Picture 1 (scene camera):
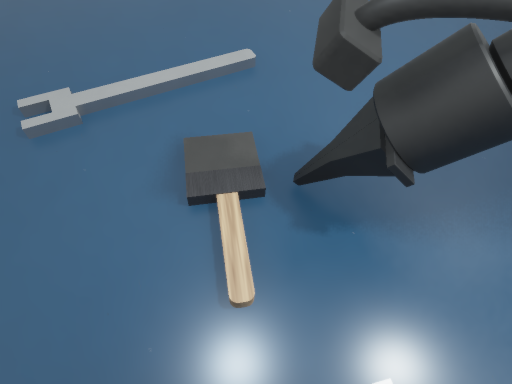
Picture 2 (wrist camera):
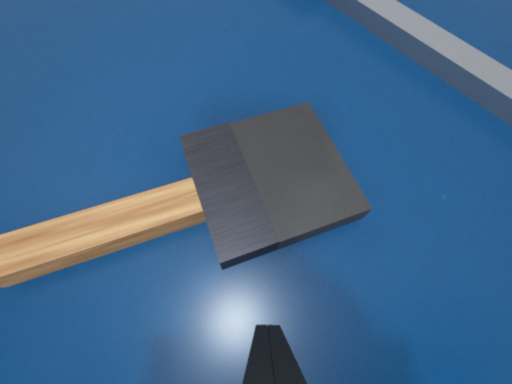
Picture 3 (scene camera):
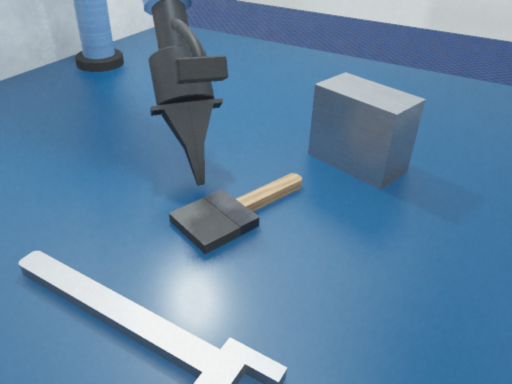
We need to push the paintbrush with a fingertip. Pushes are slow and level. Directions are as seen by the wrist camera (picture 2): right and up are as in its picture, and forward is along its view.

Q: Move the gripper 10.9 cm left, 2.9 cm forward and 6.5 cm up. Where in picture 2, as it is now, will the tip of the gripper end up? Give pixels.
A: (38, 166)

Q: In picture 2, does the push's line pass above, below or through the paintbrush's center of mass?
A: Below it

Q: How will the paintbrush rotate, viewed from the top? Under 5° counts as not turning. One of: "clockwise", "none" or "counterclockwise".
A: clockwise

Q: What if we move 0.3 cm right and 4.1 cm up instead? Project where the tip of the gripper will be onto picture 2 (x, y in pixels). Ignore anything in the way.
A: (275, 223)

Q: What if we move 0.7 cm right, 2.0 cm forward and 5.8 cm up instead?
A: (282, 181)

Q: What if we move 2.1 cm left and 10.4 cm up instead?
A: (211, 56)
